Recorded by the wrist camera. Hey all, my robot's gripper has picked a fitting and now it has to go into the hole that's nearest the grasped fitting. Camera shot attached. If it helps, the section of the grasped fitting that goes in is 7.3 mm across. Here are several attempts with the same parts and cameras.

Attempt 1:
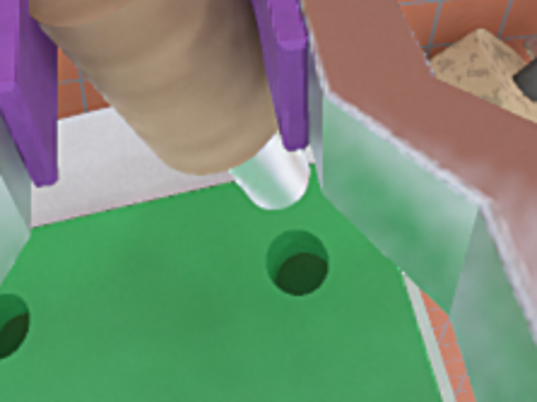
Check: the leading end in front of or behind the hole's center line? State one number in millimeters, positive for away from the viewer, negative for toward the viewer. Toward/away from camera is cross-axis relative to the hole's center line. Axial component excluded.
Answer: -3.8
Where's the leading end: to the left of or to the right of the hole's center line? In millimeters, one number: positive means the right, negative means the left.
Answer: 1.5
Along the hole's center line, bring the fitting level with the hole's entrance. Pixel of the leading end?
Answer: [319, 286]

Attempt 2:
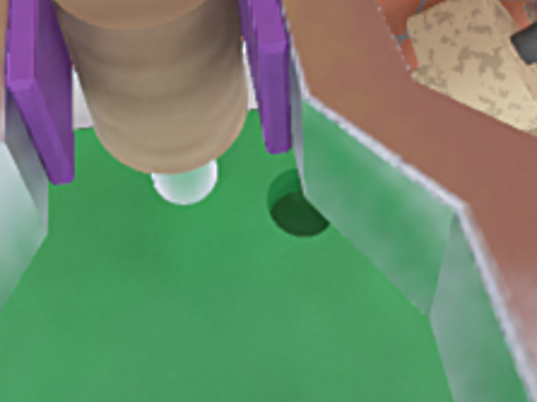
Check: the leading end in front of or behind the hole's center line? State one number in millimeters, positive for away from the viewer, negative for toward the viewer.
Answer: -1.0
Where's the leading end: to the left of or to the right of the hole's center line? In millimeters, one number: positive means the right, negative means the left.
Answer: -13.2
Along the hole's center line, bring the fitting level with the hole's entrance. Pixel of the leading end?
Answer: [195, 218]
